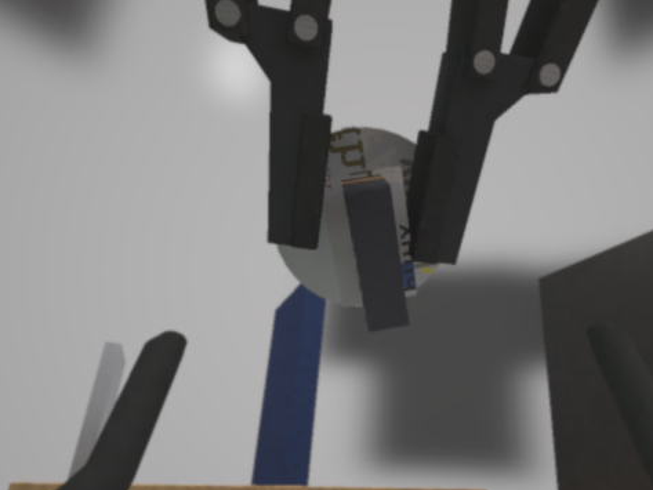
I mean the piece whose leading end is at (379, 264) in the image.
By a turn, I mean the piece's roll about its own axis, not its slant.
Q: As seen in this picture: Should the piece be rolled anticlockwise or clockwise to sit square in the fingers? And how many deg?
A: clockwise, 16.8°
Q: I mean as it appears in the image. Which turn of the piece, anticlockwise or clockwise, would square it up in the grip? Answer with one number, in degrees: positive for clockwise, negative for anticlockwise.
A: 16.8
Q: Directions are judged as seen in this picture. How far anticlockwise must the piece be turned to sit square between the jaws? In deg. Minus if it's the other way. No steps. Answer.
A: -16.8
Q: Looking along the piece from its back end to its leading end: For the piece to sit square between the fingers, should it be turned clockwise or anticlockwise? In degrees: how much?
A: anticlockwise, 16.8°
